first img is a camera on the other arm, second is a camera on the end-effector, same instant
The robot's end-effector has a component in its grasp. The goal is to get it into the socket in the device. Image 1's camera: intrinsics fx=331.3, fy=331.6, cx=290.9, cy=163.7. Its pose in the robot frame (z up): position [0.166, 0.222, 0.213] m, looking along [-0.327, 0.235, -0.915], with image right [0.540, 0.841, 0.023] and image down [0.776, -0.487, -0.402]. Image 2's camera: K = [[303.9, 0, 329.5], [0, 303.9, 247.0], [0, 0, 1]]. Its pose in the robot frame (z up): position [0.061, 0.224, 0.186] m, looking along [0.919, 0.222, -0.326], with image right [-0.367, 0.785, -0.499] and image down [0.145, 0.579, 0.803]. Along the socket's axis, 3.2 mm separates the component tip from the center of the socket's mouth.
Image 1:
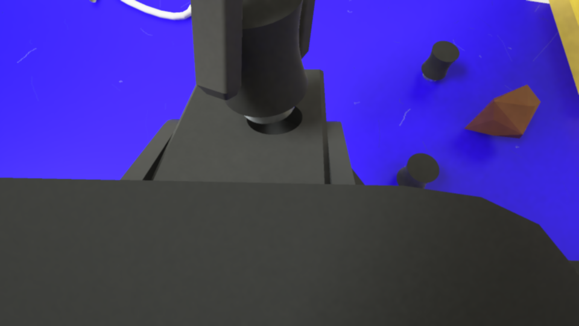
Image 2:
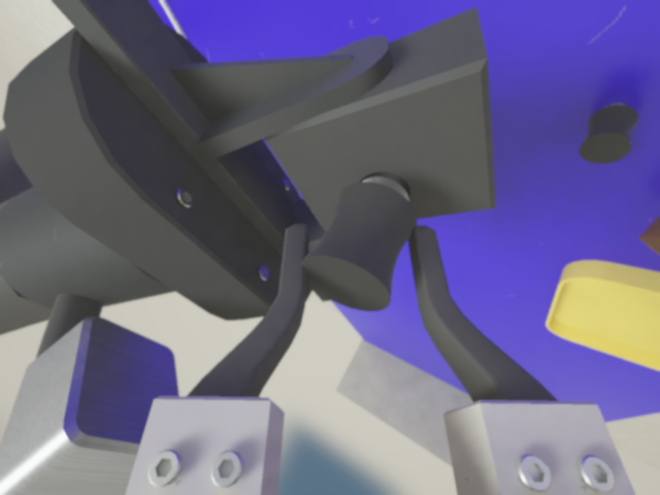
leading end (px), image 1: (268, 104)
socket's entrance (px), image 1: (274, 117)
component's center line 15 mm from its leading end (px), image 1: (258, 52)
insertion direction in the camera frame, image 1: [0.01, 0.72, 0.70]
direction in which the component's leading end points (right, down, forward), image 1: [0.08, 0.57, 0.82]
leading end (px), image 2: (383, 197)
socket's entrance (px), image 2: (383, 192)
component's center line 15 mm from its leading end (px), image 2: (363, 242)
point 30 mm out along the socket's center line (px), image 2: (368, 293)
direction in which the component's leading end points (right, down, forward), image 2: [0.39, -0.76, 0.51]
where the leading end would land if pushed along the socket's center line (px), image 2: (384, 188)
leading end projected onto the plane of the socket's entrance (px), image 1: (269, 115)
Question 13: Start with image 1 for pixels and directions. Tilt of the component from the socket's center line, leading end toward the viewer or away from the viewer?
away
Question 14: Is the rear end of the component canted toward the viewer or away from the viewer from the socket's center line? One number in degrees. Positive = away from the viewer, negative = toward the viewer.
-11
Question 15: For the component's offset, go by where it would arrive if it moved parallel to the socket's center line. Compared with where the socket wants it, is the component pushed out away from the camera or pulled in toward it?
Pushed out
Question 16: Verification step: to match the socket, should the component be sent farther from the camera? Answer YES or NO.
NO
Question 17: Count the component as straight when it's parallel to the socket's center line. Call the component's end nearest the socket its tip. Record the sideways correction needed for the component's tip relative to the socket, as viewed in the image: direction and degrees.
Left, 5°
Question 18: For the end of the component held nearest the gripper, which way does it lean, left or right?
left
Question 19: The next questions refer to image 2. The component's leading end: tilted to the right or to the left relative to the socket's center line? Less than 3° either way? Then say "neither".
right
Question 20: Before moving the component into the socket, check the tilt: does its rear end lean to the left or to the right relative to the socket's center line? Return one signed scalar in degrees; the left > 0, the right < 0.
12
